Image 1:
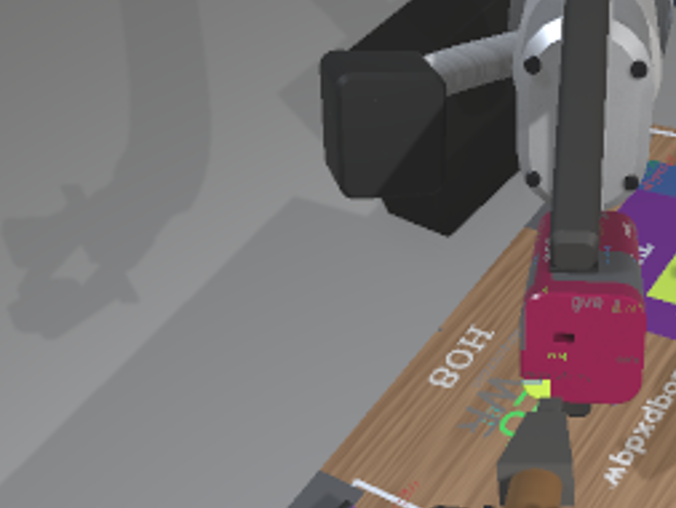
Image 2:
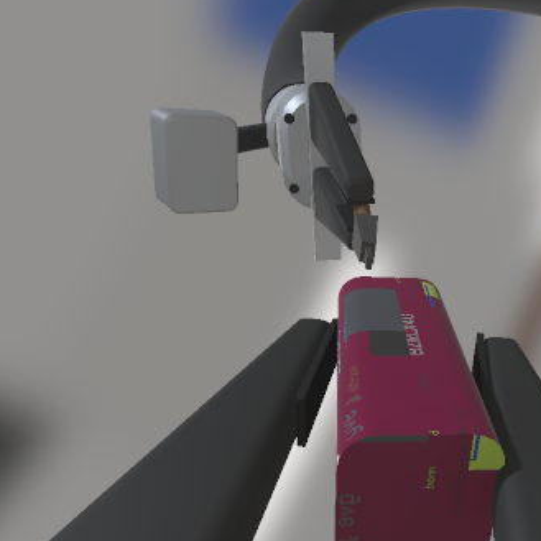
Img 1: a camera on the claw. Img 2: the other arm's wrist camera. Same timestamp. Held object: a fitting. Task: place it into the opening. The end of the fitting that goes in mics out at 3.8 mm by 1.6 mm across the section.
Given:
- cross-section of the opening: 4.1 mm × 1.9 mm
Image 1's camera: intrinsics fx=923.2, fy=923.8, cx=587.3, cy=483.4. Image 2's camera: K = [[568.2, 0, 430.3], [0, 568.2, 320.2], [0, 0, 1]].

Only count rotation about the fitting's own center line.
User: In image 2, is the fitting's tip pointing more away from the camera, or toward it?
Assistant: toward
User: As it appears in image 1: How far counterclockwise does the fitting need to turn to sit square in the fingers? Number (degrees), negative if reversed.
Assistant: -7.2
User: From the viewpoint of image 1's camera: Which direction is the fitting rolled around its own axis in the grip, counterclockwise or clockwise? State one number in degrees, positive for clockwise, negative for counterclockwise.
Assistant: -7.2
